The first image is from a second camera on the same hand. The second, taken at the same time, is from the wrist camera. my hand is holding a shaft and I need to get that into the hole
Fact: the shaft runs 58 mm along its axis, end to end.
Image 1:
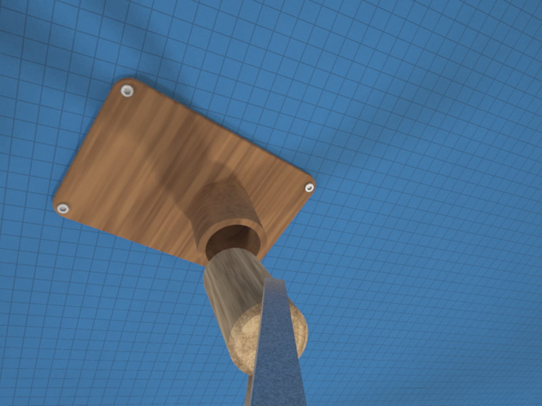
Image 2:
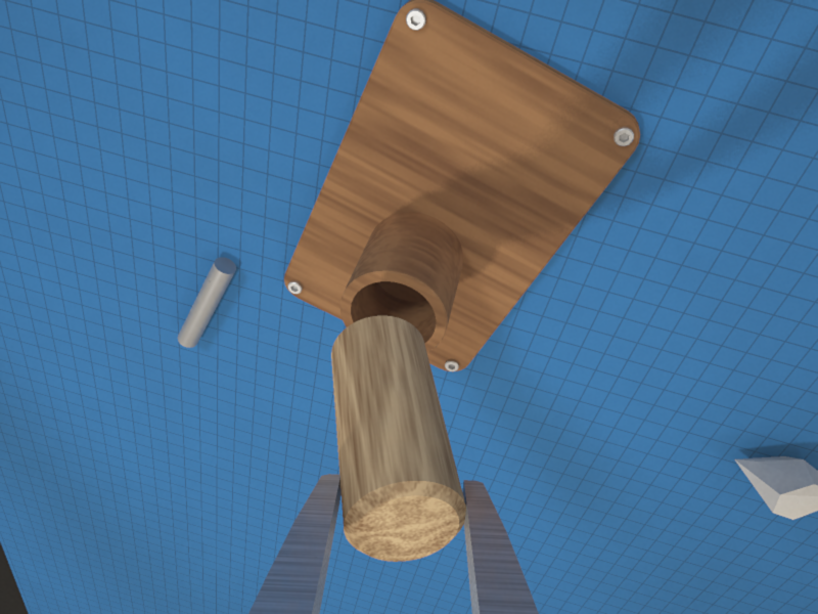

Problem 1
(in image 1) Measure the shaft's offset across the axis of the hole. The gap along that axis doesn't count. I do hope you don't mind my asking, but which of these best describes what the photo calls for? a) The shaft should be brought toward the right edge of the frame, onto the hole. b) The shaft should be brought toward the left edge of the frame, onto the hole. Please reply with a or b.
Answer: a

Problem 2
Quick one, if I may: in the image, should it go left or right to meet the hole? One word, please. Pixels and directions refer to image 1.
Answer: right

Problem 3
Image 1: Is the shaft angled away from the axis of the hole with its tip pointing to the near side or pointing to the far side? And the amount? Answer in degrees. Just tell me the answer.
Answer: far side, 19°

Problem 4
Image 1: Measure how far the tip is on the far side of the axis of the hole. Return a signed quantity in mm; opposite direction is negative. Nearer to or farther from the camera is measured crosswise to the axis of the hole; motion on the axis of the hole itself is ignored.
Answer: -2

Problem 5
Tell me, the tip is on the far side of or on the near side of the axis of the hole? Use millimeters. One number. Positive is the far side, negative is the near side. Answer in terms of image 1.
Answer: -2

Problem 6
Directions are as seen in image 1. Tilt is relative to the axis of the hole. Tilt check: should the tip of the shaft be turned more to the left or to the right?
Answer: right

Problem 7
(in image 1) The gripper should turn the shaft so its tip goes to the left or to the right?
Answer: So the tip goes to the right.

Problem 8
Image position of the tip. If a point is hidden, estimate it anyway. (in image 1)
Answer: x=232, y=275

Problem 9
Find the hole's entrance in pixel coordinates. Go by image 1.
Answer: x=233, y=247

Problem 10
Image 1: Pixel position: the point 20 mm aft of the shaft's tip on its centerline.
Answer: x=243, y=293

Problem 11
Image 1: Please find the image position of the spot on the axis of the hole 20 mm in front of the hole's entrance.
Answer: x=242, y=275

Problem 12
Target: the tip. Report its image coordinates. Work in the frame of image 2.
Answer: x=377, y=348

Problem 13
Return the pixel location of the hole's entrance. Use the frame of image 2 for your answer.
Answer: x=392, y=317

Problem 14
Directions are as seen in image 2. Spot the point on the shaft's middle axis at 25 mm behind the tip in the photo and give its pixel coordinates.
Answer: x=388, y=414

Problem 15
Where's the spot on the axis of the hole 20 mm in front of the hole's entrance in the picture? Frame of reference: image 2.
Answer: x=376, y=361

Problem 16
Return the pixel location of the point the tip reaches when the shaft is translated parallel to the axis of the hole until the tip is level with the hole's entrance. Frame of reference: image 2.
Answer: x=393, y=305

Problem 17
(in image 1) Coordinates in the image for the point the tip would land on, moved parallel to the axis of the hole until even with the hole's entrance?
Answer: x=224, y=247

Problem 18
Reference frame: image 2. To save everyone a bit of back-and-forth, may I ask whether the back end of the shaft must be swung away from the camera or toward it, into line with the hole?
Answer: Away

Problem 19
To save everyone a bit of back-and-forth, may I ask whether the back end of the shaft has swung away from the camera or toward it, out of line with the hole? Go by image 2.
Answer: Toward
